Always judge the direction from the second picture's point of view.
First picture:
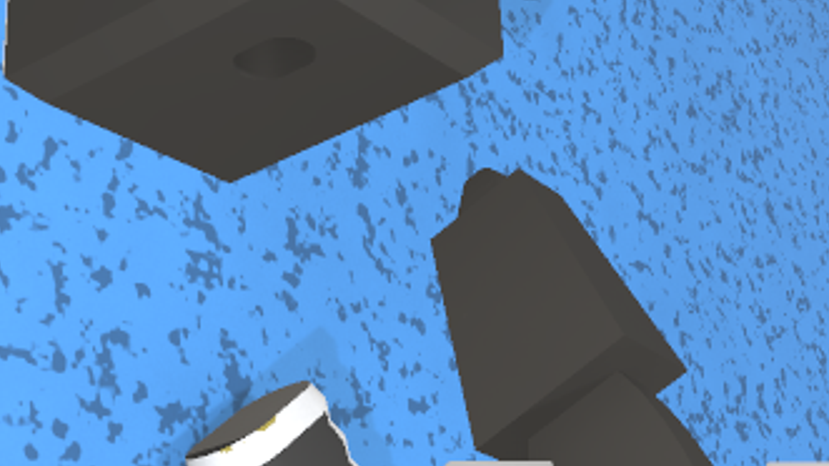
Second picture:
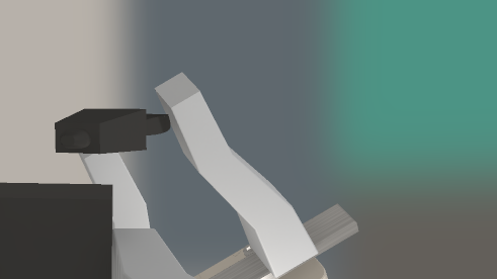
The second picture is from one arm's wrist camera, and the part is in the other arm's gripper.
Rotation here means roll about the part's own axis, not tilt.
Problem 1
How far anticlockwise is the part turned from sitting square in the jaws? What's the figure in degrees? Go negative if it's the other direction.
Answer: -32
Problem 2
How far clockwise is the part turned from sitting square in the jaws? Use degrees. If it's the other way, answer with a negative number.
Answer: 32
